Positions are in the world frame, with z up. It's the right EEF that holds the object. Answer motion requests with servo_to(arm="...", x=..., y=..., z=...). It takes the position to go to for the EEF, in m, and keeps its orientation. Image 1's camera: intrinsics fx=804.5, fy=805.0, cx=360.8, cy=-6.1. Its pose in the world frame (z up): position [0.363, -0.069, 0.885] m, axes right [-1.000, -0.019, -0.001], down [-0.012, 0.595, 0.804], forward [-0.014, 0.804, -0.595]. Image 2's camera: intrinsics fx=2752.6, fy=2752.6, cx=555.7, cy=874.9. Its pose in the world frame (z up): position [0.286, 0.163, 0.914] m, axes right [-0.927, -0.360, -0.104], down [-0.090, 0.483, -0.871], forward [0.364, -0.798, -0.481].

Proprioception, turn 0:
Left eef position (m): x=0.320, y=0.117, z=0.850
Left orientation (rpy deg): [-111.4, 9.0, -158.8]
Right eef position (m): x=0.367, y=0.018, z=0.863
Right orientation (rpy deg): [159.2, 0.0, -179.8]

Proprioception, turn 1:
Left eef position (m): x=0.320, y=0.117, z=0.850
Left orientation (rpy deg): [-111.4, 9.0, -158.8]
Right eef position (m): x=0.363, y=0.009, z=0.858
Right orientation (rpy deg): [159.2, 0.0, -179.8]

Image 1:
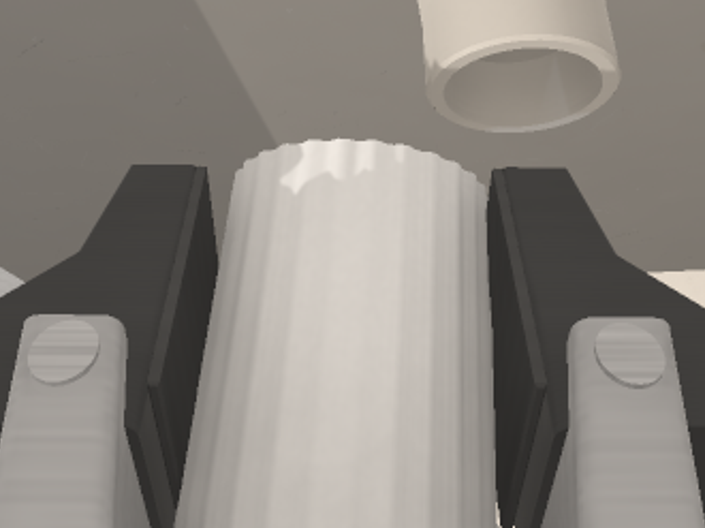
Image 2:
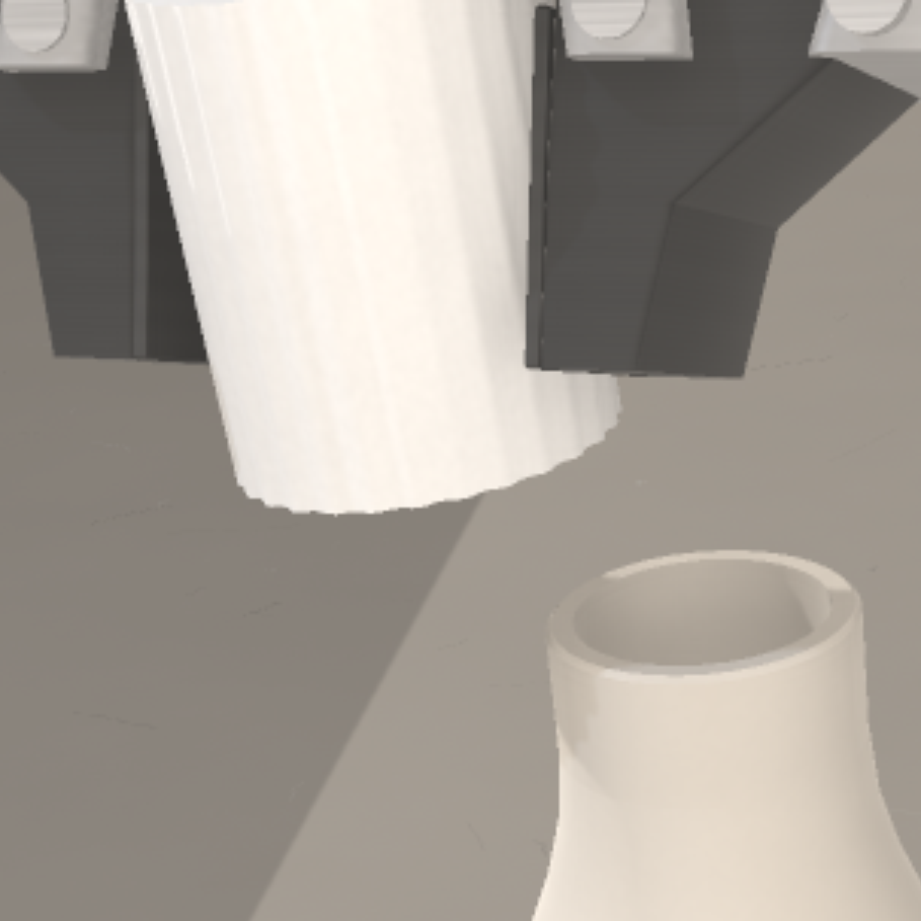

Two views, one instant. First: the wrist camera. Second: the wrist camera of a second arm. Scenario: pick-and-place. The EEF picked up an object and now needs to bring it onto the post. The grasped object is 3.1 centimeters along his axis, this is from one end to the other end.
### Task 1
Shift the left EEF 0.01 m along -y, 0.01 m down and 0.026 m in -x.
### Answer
servo_to(arm="left", x=0.294, y=0.107, z=0.840)

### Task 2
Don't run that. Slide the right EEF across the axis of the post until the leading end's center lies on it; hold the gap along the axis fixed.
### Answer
servo_to(arm="right", x=0.345, y=0.008, z=0.858)
